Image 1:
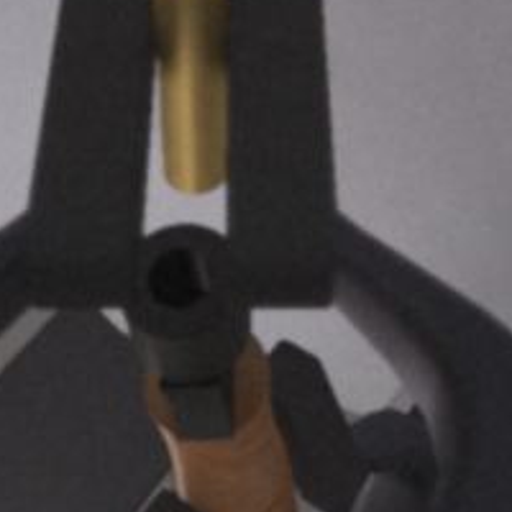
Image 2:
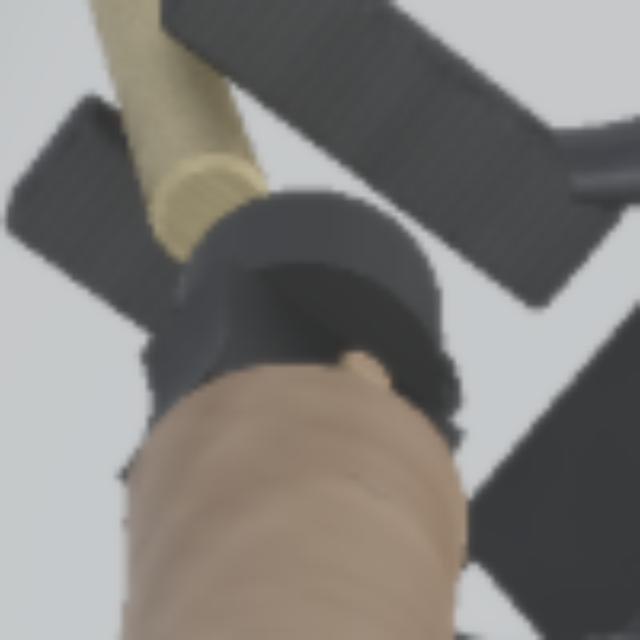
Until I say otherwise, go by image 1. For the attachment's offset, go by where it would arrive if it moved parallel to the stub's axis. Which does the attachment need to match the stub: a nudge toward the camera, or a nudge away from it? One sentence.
It needs a nudge away from the camera.
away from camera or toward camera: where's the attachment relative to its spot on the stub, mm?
toward camera, 2.3 mm
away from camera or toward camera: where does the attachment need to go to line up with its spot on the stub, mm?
away from camera, 2.3 mm
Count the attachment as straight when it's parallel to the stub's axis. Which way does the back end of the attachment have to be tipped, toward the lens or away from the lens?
Toward the lens
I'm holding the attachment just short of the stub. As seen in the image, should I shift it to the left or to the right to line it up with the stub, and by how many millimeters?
To the right, 2.1 mm
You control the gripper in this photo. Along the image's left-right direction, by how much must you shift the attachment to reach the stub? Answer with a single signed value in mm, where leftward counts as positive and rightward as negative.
-2.1 mm
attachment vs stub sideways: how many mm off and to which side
2.1 mm, left
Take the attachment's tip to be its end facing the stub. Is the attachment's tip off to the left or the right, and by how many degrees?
The left, 7°
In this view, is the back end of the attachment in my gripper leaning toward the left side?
No
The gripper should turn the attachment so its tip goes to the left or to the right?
So the tip goes to the right.
